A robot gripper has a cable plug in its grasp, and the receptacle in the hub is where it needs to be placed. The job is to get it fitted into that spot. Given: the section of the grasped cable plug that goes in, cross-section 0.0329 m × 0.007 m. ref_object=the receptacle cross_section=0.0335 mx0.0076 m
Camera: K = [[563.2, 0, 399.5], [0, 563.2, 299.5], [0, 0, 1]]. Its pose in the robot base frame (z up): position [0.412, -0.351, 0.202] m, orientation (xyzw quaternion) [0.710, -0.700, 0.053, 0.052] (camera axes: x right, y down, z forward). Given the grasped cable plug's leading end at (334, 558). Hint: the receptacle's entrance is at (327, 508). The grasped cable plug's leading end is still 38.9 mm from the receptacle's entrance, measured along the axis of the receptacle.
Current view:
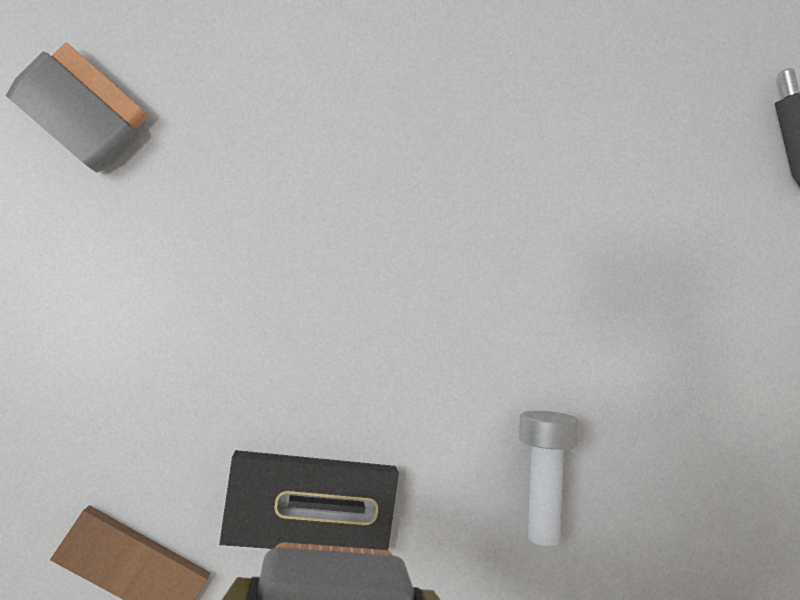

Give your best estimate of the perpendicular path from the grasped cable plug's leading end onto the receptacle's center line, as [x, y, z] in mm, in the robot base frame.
[-0.3, 1.2, 0.0]
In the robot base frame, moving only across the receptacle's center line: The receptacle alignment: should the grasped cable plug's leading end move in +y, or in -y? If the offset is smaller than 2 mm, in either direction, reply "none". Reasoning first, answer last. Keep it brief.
Move right ≈ -1.2 mm, along [0.07, -1.00, 0.00]
Move away from the camera ≈ 0.2 mm, along [-1.00, -0.07, 0.00]
y: -1.2 × -1.0 + 0.2 × -0.07 = 1.2 mm
So: none
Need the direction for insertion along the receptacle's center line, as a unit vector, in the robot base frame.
[0.00, 0.00, -1.00]
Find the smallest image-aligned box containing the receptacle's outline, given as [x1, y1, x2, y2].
[275, 492, 377, 523]
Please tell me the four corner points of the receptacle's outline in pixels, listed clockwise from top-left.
(279, 492), (377, 501), (374, 523), (275, 515)
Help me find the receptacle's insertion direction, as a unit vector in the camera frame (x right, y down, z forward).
[-0.15, 0.00, 0.99]
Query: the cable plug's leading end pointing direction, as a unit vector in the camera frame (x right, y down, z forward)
[-0.15, 0.01, 0.99]
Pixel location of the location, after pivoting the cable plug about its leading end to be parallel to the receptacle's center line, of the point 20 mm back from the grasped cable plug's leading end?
(336, 597)
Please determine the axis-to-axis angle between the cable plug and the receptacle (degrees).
1°
